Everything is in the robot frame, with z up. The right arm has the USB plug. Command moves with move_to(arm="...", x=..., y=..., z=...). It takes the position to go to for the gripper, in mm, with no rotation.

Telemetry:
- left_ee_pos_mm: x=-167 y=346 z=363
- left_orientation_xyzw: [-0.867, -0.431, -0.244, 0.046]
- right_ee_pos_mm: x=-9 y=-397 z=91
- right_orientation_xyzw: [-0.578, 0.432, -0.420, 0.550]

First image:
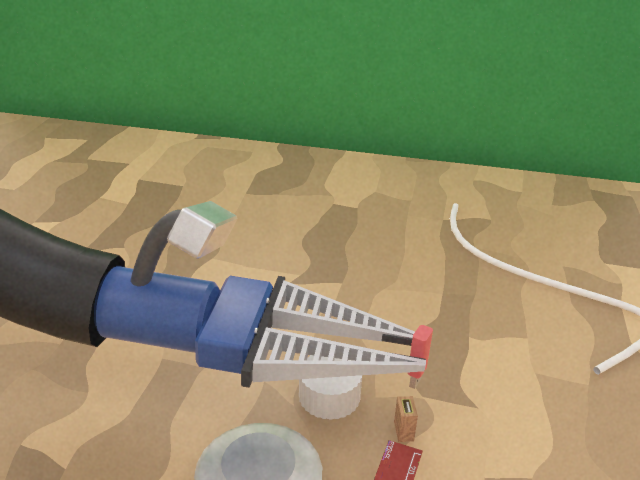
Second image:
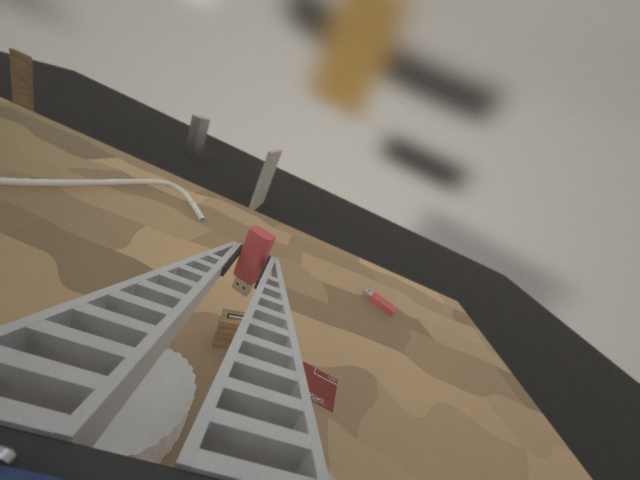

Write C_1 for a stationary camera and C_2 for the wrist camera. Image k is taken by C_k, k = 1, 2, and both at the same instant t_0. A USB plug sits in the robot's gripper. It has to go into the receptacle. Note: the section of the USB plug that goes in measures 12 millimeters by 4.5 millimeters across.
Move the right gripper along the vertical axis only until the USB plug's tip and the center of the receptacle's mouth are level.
move_to(arm="right", x=-9, y=-397, z=72)
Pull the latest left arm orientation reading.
[-0.867, -0.431, -0.244, 0.046]
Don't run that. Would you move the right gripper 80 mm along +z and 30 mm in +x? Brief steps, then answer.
Now at x=-9 y=-397 z=91
Move by x=30 y=0 z=80
x: -9 + 30 = 21
y: -397 + 0 = -397
z: 91 + 80 = 171
So: move_to(arm="right", x=21, y=-397, z=171)
